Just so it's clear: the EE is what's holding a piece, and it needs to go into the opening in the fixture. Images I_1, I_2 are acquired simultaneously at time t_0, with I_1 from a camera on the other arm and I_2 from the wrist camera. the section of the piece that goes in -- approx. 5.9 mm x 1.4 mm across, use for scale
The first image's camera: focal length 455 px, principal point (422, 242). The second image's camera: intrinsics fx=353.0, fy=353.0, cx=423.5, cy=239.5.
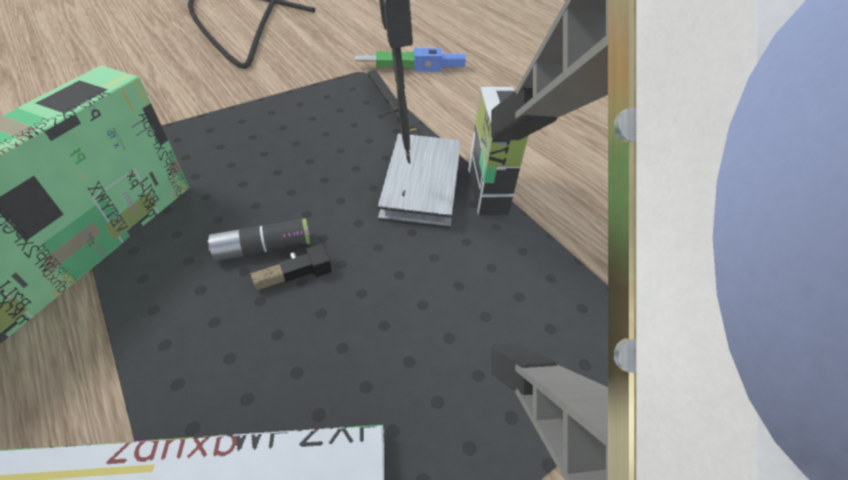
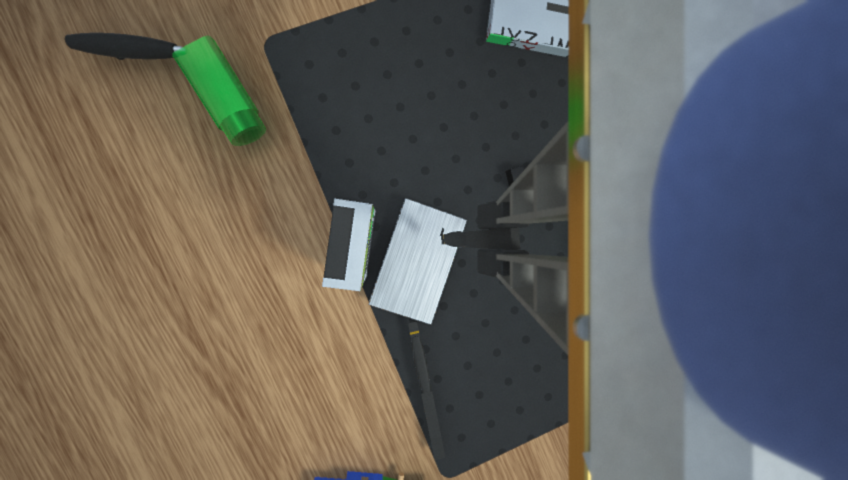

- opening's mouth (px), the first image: (403, 193)
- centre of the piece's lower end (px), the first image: (408, 161)
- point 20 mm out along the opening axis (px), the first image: (403, 166)
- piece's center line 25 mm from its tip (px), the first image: (404, 124)
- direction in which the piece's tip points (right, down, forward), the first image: [0.06, 0.63, 0.77]
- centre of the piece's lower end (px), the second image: (442, 239)
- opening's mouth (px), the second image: (442, 232)
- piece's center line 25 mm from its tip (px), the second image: (454, 239)
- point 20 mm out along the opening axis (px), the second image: (447, 232)
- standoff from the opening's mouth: 19.6 mm
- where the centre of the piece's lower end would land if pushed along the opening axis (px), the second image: (437, 238)
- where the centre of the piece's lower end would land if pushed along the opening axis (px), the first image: (407, 188)
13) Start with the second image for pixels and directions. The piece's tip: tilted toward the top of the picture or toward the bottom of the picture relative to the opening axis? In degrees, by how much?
1.4 degrees down
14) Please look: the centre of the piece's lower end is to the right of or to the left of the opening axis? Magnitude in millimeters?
3.3 mm left
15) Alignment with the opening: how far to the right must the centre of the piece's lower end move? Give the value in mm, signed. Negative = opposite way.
+3.3
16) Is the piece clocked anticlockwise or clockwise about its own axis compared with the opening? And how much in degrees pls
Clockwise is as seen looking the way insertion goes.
23.5 degrees anticlockwise
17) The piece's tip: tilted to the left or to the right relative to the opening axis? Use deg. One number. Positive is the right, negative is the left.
-6.0
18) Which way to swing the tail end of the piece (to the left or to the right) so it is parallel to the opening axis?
left
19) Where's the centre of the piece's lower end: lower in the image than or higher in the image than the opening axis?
lower
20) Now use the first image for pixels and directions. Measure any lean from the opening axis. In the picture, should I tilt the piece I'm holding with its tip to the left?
Yes
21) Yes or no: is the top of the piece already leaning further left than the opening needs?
yes
